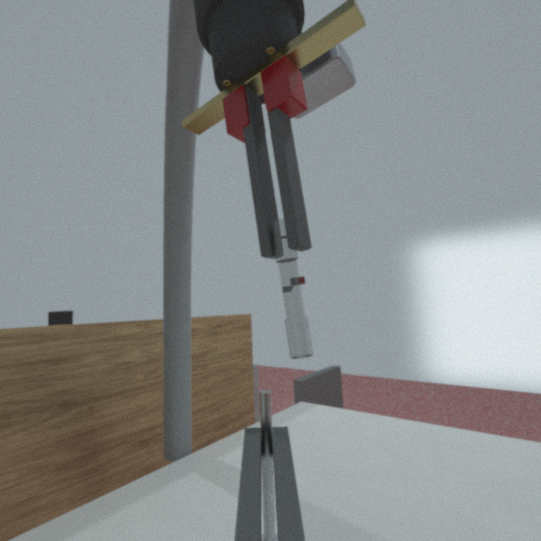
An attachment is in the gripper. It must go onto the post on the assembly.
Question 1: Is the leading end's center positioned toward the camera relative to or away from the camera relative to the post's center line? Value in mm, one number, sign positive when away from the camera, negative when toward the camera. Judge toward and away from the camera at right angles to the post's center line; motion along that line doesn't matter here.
23

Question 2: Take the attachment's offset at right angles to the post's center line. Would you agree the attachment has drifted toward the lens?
No

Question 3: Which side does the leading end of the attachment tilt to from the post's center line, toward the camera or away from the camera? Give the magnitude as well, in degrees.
Toward, 5°

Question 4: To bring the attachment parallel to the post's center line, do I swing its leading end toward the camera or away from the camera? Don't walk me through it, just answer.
Away

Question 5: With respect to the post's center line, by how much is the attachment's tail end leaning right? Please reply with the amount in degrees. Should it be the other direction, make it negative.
-7

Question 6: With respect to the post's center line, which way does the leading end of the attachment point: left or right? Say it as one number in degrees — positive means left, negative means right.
-7

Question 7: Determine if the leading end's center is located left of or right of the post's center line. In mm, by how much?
Right, 19 mm

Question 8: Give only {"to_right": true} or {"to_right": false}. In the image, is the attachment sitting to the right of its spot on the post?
{"to_right": true}

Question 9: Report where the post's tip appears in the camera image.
[265, 391]

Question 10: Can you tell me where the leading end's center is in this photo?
[302, 356]

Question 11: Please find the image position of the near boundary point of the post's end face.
[264, 393]

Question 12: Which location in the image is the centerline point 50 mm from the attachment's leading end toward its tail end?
[288, 266]

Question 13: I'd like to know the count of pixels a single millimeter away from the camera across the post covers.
0.6

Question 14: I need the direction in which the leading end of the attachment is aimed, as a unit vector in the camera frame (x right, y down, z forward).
[0.14, 0.98, -0.15]

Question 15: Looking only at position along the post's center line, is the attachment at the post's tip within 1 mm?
No

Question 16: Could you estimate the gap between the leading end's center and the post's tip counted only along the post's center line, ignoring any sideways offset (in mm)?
11 mm

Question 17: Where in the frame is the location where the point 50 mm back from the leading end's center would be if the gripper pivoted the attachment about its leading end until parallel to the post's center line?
[298, 264]

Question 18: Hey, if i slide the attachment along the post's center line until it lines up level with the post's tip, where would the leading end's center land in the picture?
[302, 378]
